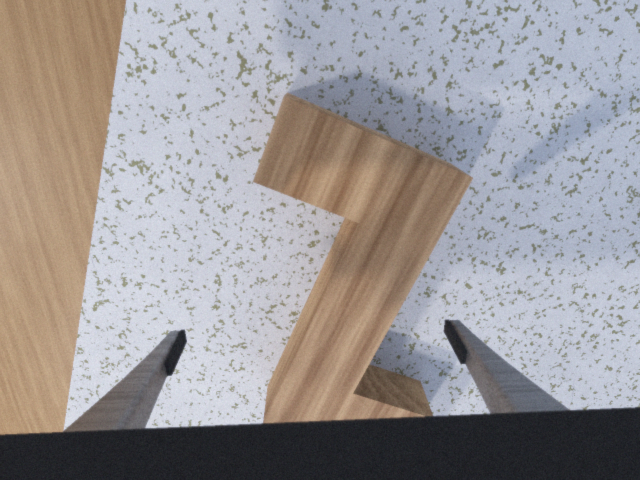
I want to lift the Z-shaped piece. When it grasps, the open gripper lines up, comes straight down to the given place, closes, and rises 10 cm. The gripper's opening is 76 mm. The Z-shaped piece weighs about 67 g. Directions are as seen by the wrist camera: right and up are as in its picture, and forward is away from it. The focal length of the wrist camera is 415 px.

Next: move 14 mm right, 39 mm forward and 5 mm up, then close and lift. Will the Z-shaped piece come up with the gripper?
Yes

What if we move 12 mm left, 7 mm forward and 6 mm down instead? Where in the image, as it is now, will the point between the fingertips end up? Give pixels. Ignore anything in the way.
[276, 345]

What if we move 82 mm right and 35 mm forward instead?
[533, 310]

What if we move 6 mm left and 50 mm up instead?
[296, 160]

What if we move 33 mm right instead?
[428, 330]

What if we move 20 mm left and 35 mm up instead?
[249, 210]

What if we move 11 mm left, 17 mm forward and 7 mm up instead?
[284, 298]

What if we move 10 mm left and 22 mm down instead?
[280, 403]
